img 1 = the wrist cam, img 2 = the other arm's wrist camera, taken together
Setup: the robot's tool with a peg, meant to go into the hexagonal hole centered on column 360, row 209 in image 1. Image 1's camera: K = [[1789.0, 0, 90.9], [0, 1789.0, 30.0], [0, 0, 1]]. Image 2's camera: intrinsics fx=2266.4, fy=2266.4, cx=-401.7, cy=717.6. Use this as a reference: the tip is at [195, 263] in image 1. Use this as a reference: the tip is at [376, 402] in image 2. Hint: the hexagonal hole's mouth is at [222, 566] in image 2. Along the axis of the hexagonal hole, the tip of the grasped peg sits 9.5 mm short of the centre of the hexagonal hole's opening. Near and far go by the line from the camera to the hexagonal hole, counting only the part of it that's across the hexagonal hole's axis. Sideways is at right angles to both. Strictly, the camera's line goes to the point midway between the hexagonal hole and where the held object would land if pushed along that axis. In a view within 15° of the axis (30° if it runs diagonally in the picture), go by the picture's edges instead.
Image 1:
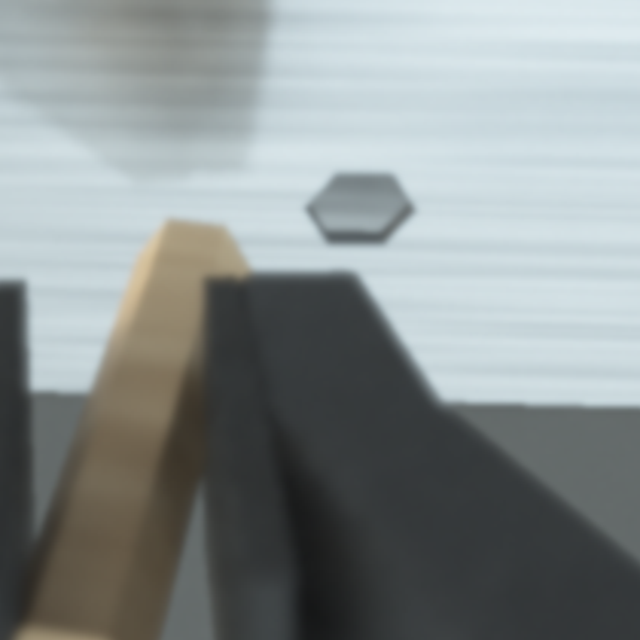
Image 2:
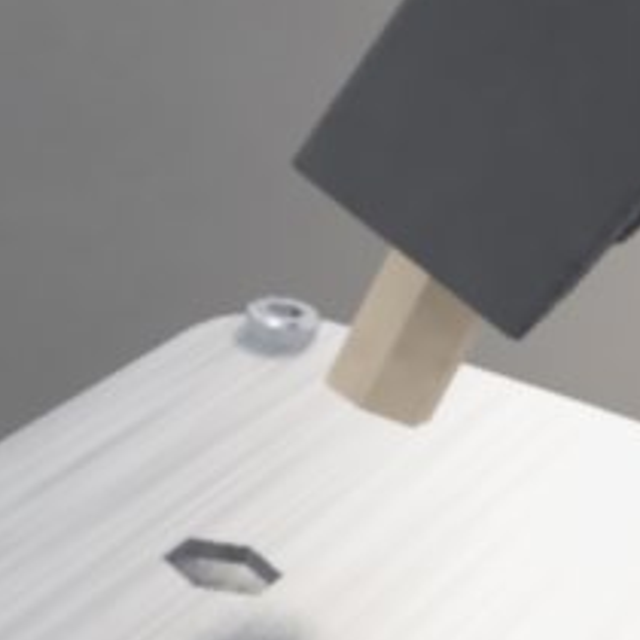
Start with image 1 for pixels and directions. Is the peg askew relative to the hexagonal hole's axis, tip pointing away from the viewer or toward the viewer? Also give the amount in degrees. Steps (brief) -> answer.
Tip at [195, 263]
30 mm back along its center line: [101, 572]
If it were straight, that would be at [207, 638]
The difference has a component of 57.8 px toward the viewer
At about 11.01 px/mm, that's 57.8 / 11.01 = 5.2 mm
Its rear end leans asin(5.2 / 30) = 10° that way, so its tip points away from the viewer
Answer: 10° away
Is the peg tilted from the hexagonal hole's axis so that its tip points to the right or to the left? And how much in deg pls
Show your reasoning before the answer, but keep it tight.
Tip at [195, 263]
30 mm back along its center line: [101, 572]
If it were straight, that would be at [207, 638]
The difference has a component of 96.2 px to the left
At about 17.85 px/mm, that's 96.2 / 17.85 = 5.4 mm
Its rear end leans asin(5.4 / 30) = 10° that way, so its tip points to the right
Answer: 10° right
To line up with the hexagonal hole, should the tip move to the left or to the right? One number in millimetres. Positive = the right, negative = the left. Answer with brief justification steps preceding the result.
Tip at [195, 263], hexagonal hole at [360, 209]
Gap along the axis ≈ 9.5 mm
Pushed straight in, it lands at [192, 173]
Its miss has a component of 164.1 px to the left
Scale that way ≈ 13.48 px/mm
Offset = 164.1 / 13.48 = 12.2 mm
Answer: 12.2
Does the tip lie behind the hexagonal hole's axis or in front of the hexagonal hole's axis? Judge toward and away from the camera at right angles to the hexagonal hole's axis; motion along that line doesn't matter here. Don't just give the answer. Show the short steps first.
Image 1: tip at [195, 263], hexagonal hole at [360, 209]
Image 2: tip at [376, 402], hexagonal hole at [222, 566]
Let g be the gap along the axis, d the offset away from image 1's camera, and s the offset to the right in image 1
s ≈ -12.2 mm
In image 1 it looks 2.3 mm out along the axis: 0.68 g + 0.73 d + 0.05 s = 2.3
In image 2 it looks 7.3 mm across the axis (right is positive): -0.98 d - 0.2 s = 7.3
Solving: g = 9.6 mm, d = -5.0 mm
Answer: in front
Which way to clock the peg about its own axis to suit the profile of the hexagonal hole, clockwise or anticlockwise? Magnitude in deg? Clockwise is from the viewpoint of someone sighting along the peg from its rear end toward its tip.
2° clockwise
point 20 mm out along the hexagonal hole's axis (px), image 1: [389, 415]
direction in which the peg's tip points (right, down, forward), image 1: [0.22, -0.46, 0.86]
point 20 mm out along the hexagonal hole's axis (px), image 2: [292, 296]
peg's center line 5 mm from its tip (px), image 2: [411, 337]
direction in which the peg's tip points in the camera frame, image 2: [-0.31, 0.82, 0.47]
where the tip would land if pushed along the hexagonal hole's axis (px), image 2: [342, 521]
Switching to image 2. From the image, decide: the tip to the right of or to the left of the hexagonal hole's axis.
right
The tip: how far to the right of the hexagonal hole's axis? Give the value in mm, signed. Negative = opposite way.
7.1
